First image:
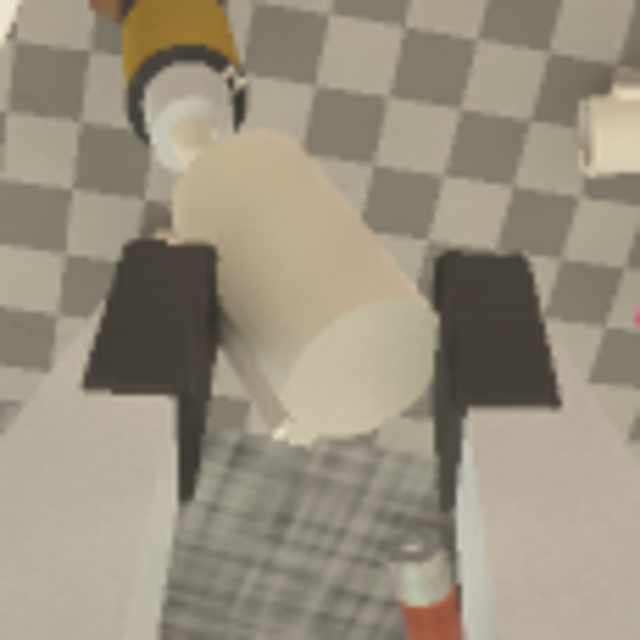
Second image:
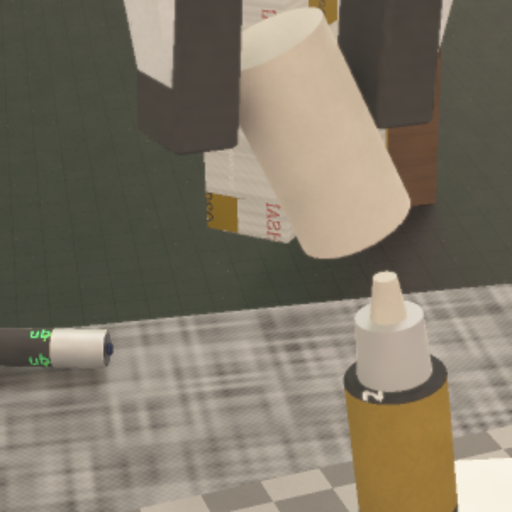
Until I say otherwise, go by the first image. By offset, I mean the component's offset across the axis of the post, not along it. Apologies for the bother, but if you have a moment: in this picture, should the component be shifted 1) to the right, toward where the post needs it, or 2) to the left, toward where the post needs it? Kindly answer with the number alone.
2
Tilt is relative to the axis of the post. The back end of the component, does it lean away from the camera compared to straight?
Yes
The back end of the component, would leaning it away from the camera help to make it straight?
No
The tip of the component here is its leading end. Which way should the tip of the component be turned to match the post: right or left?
Right
